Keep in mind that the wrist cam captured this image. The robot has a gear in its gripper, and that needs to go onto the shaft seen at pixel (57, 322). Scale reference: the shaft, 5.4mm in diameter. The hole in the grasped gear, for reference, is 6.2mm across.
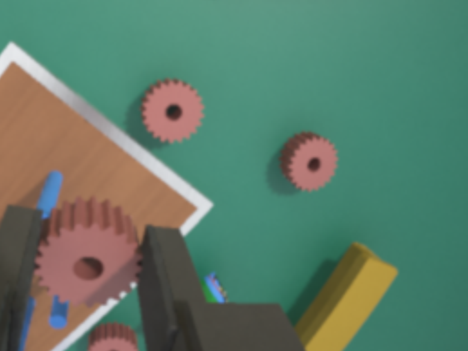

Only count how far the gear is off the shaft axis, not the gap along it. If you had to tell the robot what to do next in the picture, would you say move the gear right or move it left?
I'd say move it left.
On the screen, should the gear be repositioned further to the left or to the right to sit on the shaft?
It should be repositioned further to the left.
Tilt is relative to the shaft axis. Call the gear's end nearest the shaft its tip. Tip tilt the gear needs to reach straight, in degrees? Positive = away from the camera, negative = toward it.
+6°
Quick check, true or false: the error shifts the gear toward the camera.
True
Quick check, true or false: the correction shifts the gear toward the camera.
False
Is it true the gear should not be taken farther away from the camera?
No
